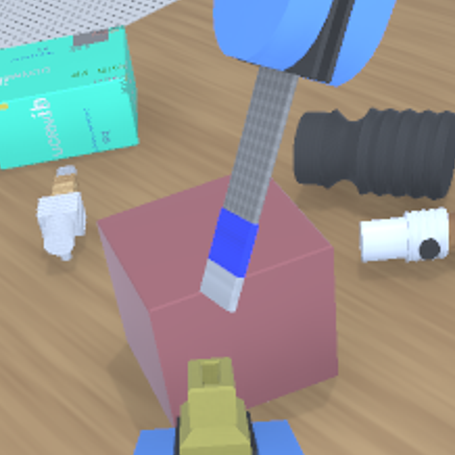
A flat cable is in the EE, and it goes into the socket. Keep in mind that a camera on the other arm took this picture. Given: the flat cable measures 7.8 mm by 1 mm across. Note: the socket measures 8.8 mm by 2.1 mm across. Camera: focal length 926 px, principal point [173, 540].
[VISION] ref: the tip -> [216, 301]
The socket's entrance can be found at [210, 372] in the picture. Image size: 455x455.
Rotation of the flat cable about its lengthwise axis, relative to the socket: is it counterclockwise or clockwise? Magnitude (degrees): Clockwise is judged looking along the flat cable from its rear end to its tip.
Counterclockwise, 24.5°
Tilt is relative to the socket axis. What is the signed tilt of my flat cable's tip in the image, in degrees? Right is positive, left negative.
-18.7°
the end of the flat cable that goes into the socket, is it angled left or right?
left
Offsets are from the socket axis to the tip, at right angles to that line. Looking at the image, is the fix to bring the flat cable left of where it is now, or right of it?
The fix is to bring it left.
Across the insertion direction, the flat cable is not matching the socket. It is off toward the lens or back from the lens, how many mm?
Toward the lens, 3.7 mm.
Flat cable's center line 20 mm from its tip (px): [264, 122]
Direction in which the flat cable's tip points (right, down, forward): [-0.24, 0.86, 0.45]
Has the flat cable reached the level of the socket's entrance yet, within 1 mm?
No
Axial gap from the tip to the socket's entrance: 9.8 mm
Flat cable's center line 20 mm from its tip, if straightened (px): [205, 117]
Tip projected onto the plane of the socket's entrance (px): [221, 380]
